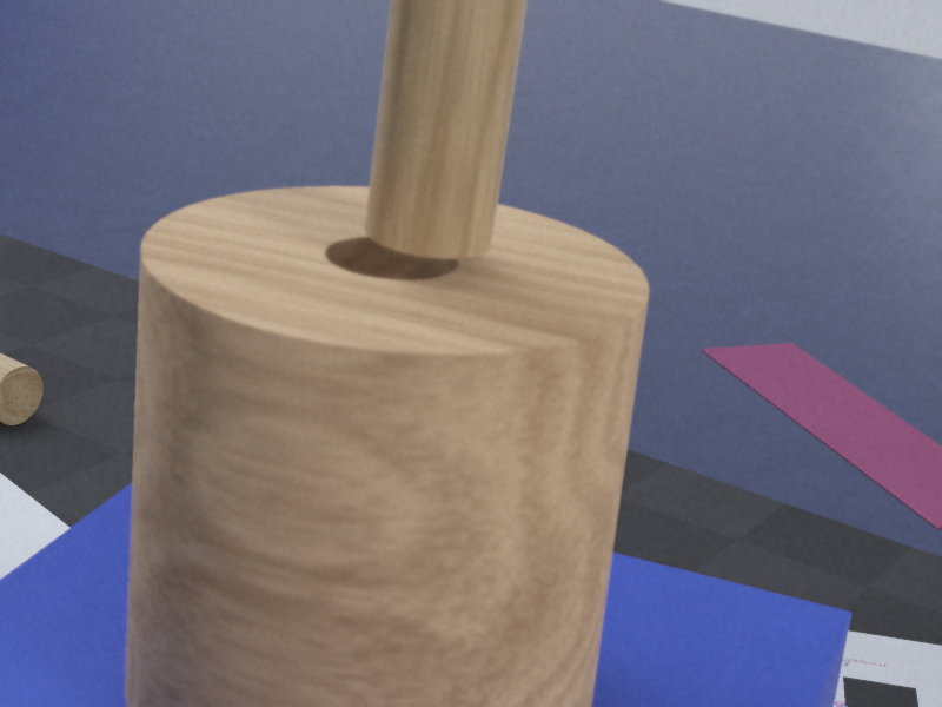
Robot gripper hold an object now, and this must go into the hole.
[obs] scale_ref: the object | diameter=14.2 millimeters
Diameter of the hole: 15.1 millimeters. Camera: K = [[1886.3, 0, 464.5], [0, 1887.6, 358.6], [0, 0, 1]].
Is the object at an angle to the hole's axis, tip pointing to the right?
No
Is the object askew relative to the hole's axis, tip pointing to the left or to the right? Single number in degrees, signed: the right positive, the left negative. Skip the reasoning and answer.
-2
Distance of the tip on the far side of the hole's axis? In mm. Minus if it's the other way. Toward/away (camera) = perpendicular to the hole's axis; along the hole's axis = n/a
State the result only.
-1
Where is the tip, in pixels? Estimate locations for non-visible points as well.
[428, 235]
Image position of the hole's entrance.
[391, 257]
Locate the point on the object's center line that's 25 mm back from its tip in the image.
[457, 14]
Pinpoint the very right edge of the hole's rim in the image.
[458, 263]
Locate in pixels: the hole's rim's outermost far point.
[394, 237]
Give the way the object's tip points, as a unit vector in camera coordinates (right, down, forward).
[-0.13, 0.92, 0.38]
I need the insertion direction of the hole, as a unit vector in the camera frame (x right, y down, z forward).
[-0.10, 0.93, 0.36]
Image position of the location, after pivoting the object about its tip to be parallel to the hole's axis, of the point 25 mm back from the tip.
[449, 12]
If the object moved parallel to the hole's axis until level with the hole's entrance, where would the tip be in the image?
[425, 264]
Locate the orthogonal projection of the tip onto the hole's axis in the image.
[394, 229]
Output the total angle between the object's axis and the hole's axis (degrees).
2°
